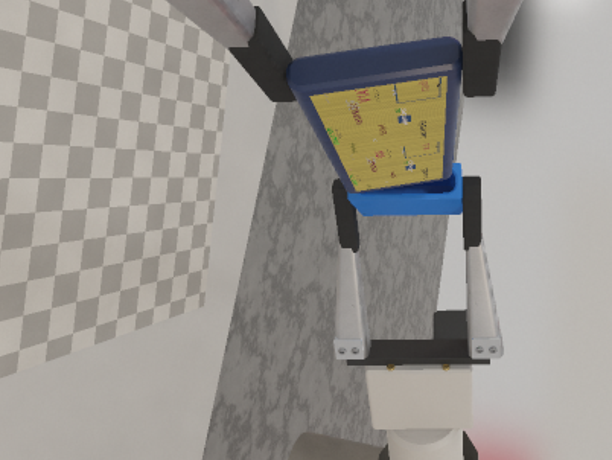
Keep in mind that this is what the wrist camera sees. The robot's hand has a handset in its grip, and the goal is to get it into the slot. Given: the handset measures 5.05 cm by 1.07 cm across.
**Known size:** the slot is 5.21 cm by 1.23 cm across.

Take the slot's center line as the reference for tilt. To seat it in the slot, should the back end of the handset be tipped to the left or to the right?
left
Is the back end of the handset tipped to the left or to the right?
right
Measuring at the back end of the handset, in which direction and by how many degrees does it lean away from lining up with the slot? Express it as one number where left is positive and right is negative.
-3°
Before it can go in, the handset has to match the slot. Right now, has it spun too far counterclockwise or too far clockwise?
counterclockwise
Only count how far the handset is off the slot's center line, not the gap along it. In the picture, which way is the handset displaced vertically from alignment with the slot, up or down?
Down
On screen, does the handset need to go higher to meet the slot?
Yes
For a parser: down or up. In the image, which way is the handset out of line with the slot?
down
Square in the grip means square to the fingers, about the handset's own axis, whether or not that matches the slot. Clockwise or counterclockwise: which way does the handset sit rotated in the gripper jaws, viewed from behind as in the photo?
Counterclockwise
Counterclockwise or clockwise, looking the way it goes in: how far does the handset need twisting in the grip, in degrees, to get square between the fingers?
clockwise, 9 degrees
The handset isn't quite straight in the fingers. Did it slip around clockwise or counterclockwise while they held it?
It slipped around counterclockwise, 9 degrees.
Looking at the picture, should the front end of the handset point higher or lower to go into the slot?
higher
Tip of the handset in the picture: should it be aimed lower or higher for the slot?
higher
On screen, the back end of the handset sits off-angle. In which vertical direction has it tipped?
Up
